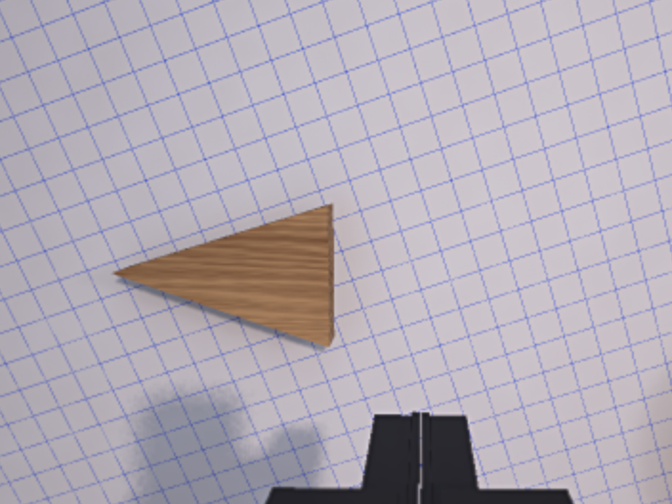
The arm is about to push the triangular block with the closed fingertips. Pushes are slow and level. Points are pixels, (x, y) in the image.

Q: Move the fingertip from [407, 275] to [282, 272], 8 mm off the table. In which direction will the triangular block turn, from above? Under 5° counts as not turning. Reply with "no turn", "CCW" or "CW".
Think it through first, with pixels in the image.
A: In the image, it goes mostly left.
The center of mass is at [261, 273].
The push's line passes through the center of mass.
Pushing left, through the center of mass, slides it with almost no turn.
Answer: no turn
